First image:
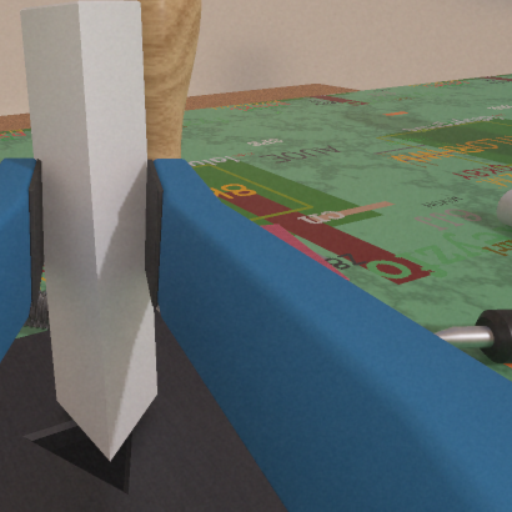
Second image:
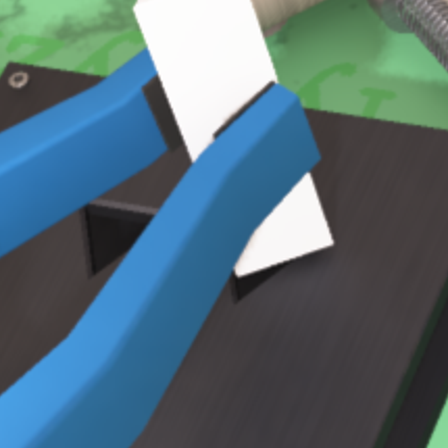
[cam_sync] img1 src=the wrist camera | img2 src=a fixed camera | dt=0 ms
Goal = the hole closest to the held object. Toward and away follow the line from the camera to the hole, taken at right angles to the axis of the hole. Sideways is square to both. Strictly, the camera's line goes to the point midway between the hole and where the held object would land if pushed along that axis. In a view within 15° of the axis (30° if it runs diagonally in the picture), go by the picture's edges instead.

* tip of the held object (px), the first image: (108, 417)
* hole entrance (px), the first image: (94, 440)
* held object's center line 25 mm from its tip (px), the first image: (99, 295)
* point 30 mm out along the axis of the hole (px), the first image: (90, 290)
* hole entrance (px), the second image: (259, 253)
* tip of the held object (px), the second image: (279, 242)
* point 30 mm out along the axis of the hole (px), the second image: (221, 156)
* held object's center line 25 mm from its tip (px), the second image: (248, 156)
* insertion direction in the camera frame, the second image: [0.06, 0.62, 0.78]
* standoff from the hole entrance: 1.7 mm
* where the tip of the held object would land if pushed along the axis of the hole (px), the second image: (281, 247)
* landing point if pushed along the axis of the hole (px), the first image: (108, 425)
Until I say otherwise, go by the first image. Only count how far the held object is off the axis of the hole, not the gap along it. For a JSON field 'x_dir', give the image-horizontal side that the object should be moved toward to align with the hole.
left
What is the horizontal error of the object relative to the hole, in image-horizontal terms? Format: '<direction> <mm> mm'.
right 2.5 mm
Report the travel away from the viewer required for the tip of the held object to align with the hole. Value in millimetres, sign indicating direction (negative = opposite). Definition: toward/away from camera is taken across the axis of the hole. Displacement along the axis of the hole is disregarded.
-3.7
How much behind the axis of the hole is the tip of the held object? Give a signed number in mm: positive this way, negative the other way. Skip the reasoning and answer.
+3.7
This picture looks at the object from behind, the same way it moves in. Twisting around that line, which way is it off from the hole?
Clockwise.
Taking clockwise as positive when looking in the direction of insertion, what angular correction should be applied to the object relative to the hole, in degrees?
-23°
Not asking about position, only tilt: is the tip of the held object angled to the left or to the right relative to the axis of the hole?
right
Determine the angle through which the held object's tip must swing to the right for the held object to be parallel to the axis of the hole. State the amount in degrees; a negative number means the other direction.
-2
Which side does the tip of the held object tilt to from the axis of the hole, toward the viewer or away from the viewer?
toward
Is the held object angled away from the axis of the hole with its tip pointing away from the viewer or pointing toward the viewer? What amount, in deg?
toward, 2 degrees
